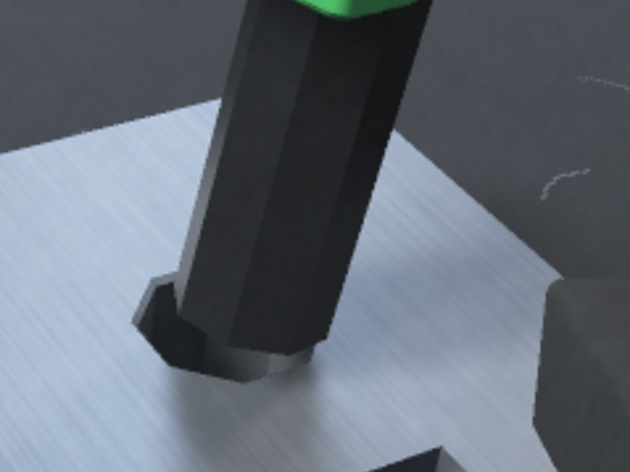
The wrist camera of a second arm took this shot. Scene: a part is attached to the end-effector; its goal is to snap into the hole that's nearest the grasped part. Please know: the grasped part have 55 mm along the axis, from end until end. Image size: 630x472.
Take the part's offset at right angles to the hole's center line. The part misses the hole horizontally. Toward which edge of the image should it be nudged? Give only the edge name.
left
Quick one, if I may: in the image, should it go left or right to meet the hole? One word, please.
left
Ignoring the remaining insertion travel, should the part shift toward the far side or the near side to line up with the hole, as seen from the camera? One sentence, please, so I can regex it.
It should shift toward the far side.
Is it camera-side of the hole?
Yes.
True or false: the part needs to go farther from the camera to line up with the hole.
True
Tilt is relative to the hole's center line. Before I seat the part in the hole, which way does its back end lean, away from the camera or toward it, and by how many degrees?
Away from the camera, by 9 degrees.
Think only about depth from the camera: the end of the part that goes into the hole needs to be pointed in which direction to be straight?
Away from the camera
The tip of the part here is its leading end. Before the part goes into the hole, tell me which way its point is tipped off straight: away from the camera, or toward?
Toward
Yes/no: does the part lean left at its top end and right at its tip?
no
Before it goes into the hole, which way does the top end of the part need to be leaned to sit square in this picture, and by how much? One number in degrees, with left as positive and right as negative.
7°
